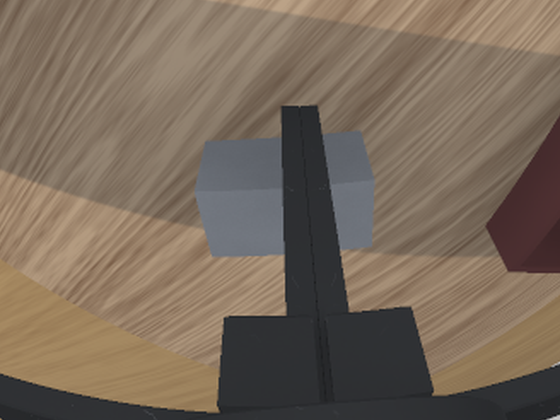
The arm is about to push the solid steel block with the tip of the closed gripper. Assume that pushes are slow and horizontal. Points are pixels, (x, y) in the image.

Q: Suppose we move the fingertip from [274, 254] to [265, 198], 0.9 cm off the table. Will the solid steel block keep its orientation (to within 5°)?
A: No.
